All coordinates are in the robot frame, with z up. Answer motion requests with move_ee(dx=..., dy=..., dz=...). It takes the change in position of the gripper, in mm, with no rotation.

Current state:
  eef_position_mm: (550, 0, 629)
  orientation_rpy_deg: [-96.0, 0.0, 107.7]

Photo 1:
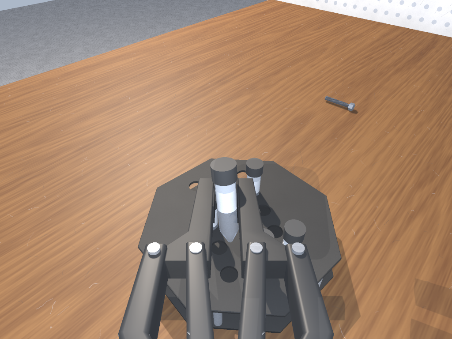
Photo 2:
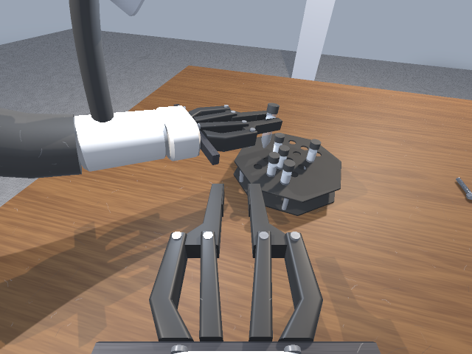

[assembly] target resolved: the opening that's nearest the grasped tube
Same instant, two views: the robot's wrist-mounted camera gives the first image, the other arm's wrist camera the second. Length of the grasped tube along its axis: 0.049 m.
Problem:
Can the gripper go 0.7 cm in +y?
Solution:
move_ee(dx=0, dy=7, dz=0)
